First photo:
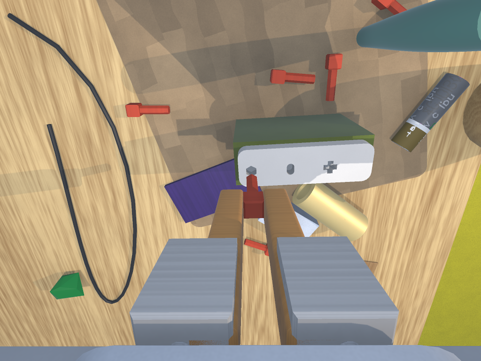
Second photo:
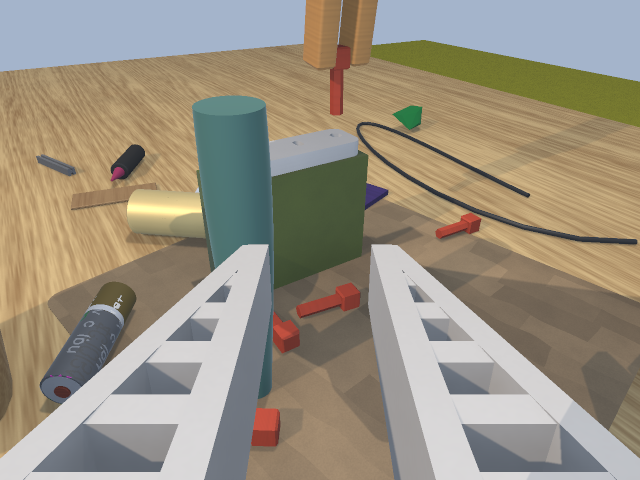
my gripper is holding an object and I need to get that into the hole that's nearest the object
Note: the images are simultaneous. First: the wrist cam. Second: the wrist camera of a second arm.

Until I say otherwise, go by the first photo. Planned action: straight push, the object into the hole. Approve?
Yes. It's lined up and straight, so guide it straight in.
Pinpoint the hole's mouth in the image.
(251, 171)
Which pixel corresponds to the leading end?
(251, 179)
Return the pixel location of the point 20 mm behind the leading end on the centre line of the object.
(252, 193)
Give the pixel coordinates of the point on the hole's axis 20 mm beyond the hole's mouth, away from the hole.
(251, 183)
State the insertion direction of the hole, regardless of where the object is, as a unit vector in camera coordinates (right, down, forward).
[0.01, -0.42, 0.91]
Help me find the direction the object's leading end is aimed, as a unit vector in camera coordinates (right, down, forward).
[0.01, -0.44, 0.90]
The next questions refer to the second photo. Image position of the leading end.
(336, 113)
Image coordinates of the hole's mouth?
(335, 135)
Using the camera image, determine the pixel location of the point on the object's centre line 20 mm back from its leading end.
(336, 80)
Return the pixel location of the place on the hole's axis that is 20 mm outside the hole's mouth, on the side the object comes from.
(336, 103)
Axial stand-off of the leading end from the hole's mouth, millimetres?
14 mm
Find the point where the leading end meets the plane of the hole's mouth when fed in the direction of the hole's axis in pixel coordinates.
(335, 135)
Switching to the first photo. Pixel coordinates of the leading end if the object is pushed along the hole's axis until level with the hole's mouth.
(251, 171)
